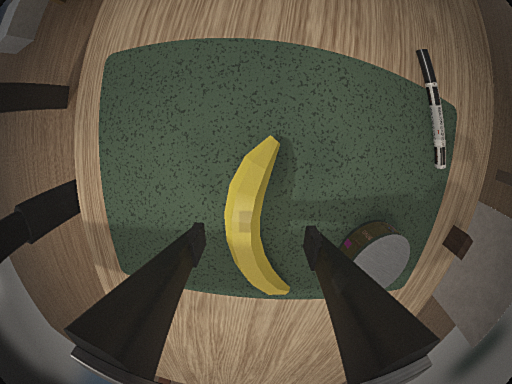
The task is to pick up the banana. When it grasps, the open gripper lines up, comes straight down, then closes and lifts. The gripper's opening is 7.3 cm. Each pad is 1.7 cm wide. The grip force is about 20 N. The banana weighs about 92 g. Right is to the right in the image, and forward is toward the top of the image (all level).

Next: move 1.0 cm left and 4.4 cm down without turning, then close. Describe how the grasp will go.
It's held firmly, and lifts cleanly.
